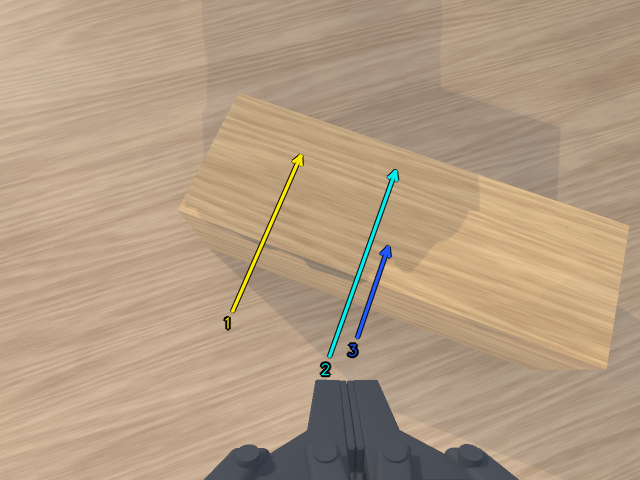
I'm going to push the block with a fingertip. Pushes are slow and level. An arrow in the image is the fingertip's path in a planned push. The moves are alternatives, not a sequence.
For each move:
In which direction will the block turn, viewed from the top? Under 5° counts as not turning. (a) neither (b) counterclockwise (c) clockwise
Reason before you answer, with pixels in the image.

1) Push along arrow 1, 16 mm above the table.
Center of mass: (392, 238)
Path: (232, 311) to (300, 156)
Looking along the push, its line passes 53 mm left of the center of mass.
Pushing on the left turns it clockwise.
Answer: c

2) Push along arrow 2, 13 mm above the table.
Center of mass: (392, 238)
Path: (329, 356) to (395, 171)
Looking along the push, its line passes 8 mm left of the center of mass.
Pushing on the left turns it clockwise.
Answer: c
